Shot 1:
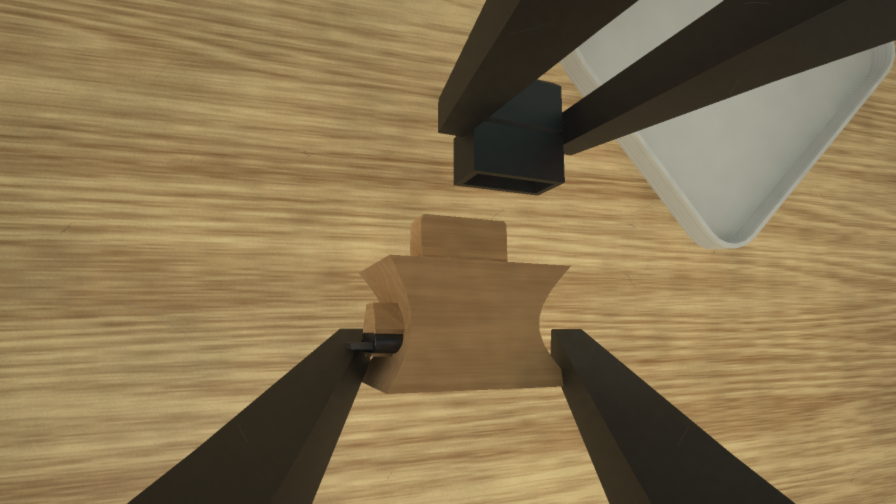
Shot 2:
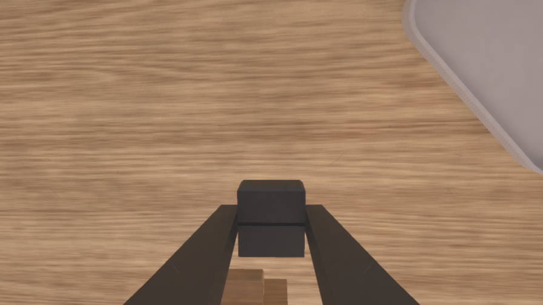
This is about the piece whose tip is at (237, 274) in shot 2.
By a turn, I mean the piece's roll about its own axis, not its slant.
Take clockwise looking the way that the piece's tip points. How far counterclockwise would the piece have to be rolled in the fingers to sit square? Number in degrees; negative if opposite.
23
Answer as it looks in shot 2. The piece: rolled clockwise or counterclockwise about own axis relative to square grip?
Counterclockwise
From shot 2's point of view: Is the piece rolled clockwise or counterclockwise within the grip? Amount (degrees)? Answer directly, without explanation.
Counterclockwise, 23°
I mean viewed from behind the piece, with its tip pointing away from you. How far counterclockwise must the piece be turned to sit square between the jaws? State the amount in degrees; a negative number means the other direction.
23
